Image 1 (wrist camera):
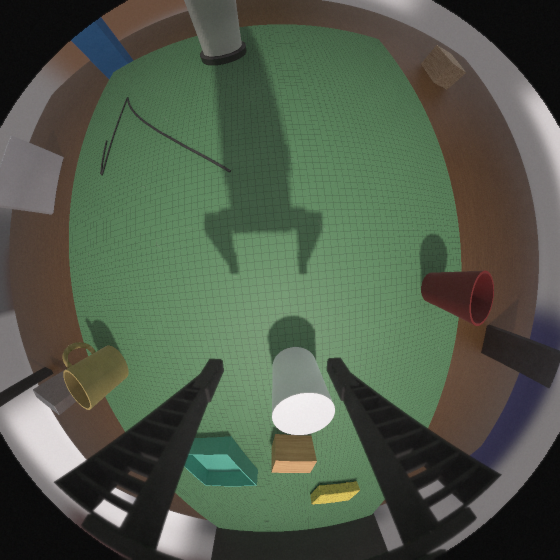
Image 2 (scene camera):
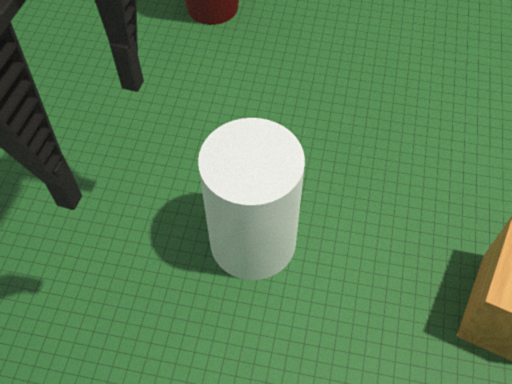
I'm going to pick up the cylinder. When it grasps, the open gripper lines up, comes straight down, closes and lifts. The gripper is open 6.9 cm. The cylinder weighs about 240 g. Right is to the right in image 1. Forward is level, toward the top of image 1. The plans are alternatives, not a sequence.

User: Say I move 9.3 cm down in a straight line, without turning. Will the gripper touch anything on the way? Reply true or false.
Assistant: false

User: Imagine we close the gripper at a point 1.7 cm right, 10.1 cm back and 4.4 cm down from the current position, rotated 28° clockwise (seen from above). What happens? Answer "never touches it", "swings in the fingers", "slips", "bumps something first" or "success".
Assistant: slips

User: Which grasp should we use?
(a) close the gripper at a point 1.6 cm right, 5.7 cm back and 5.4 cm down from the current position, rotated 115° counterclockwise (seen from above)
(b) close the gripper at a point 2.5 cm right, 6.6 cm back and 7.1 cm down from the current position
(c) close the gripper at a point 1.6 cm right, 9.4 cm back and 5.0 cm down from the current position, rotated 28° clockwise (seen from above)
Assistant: (b)

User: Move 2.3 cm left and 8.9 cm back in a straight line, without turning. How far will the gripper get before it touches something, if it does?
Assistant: All the way

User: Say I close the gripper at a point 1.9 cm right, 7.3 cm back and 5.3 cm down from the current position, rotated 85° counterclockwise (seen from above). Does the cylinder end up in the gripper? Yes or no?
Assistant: Yes

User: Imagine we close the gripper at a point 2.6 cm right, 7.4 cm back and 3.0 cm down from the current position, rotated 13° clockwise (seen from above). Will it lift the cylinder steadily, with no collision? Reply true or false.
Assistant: true
